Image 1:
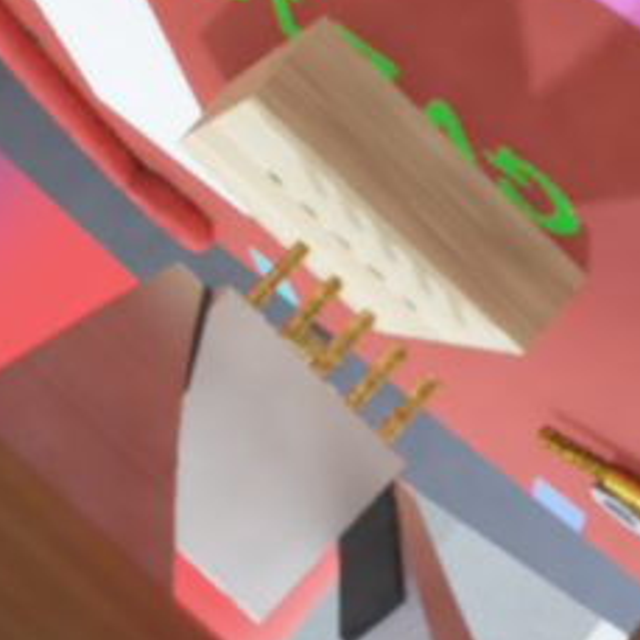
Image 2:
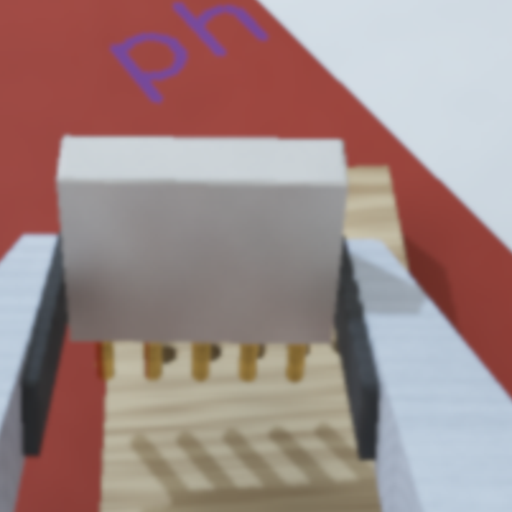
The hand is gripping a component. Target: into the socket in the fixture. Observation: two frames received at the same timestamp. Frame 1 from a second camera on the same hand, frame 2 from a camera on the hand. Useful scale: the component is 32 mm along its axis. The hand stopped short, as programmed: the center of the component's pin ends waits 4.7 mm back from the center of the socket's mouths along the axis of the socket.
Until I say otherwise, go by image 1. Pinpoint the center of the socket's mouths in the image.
(341, 241)

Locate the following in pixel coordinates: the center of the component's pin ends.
(371, 313)

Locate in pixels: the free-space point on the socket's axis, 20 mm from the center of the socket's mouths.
(222, 379)

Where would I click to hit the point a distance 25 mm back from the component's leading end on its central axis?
(208, 486)

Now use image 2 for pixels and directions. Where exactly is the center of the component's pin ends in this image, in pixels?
(200, 374)

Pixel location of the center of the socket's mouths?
(255, 349)

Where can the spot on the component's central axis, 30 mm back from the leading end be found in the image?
(202, 171)

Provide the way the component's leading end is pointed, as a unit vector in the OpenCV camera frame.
[-0.01, 0.79, 0.61]

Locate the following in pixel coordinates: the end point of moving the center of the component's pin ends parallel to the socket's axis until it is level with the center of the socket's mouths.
(202, 401)

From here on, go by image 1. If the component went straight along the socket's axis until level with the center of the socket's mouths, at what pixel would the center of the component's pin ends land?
(400, 279)

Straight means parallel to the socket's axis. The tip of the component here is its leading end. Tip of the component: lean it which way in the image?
Left

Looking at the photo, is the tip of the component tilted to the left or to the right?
To the right.

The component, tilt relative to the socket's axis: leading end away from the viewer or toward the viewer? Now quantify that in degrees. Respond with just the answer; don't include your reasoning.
Away, 1°

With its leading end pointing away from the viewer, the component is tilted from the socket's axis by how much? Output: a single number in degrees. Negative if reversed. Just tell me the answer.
1

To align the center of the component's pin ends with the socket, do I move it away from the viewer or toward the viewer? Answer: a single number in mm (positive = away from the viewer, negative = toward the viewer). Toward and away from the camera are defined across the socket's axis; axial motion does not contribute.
5
